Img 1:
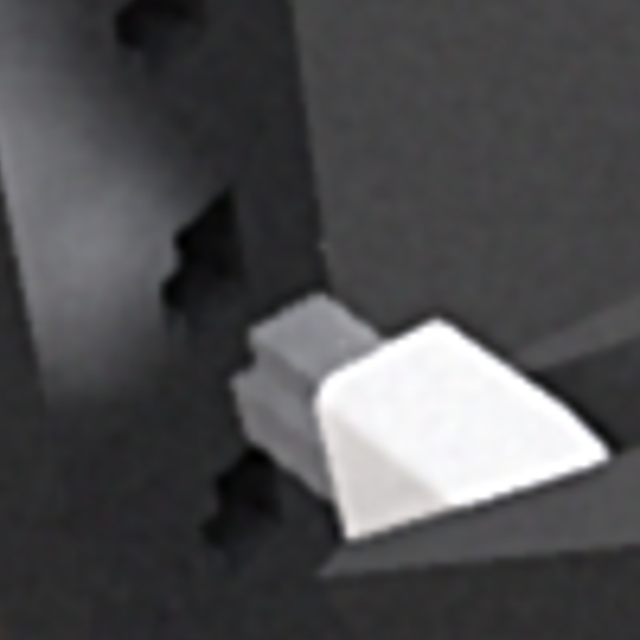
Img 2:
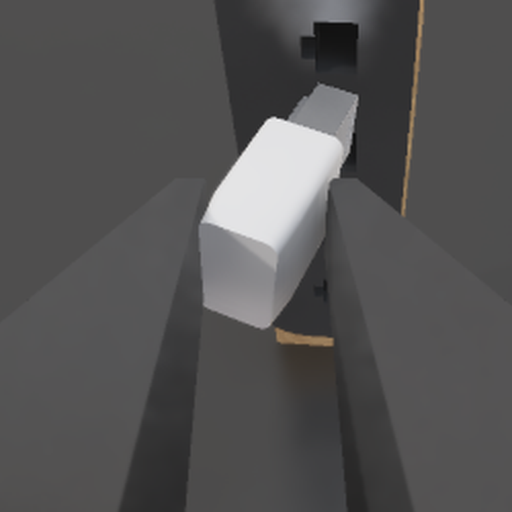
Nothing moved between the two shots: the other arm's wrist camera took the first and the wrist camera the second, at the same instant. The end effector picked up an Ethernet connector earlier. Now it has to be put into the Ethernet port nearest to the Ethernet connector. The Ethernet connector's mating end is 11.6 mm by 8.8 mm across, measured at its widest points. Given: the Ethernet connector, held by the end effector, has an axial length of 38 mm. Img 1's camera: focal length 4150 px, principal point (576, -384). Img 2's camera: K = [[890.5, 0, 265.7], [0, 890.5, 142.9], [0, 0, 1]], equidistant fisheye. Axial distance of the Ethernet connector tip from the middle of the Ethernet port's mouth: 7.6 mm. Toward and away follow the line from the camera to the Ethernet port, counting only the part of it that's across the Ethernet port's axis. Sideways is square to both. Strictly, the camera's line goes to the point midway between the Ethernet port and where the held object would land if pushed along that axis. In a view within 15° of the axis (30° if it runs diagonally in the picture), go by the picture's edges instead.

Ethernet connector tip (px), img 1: (298, 374)
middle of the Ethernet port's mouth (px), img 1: (211, 264)
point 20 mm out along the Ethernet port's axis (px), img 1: (413, 372)
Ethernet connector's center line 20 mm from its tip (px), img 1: (436, 479)
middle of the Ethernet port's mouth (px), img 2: (336, 48)
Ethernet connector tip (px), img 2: (335, 117)
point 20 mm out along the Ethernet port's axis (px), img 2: (326, 149)
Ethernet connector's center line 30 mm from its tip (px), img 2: (259, 239)
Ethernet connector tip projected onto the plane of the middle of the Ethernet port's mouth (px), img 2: (338, 81)
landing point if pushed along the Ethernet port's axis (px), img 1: (224, 334)
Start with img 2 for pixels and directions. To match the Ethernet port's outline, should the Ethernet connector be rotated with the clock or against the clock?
against
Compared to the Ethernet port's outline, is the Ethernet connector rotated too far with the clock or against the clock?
with
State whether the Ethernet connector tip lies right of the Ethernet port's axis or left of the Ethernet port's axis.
right
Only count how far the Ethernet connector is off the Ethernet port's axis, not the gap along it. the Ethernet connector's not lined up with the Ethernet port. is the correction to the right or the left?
to the left
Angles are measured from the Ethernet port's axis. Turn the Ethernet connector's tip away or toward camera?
toward
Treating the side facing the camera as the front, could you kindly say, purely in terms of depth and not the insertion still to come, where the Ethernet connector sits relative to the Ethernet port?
Behind it
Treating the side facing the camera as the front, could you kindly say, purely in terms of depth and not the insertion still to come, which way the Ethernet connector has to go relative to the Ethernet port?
Toward the front
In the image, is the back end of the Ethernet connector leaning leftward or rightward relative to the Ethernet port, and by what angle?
Leftward, 17°
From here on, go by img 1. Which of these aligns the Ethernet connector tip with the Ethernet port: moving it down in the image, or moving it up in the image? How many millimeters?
up, 4.2 mm
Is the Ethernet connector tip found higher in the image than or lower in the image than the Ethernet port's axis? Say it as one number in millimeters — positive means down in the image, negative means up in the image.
4.2
